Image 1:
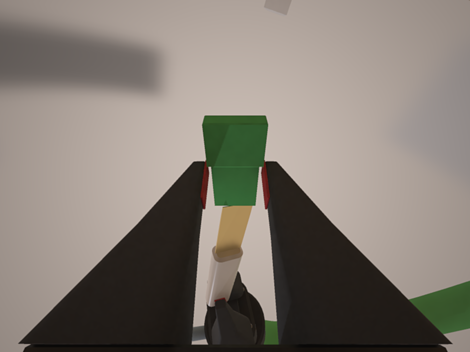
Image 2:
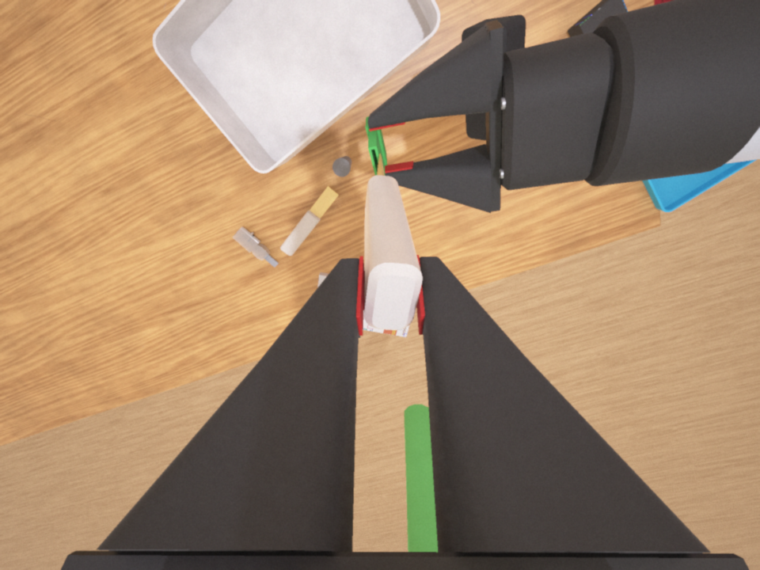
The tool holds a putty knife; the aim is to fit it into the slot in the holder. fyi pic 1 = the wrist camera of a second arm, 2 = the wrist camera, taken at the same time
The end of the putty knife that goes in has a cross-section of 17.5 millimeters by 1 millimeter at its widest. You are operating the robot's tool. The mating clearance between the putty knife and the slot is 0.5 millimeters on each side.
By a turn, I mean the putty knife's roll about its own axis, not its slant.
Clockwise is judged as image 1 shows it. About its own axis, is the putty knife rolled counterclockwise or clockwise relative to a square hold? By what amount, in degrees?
counterclockwise, 9°

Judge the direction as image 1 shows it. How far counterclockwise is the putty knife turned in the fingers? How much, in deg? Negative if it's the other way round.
9
